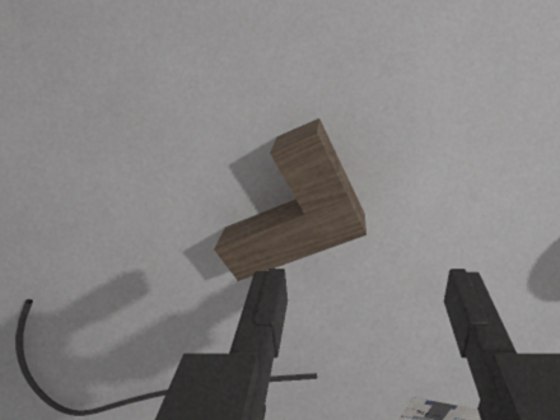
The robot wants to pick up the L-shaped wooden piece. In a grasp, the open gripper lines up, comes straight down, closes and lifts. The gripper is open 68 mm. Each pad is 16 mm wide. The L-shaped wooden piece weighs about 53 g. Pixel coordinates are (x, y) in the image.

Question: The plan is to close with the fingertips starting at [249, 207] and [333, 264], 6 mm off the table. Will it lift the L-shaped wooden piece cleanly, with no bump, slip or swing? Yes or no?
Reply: Yes
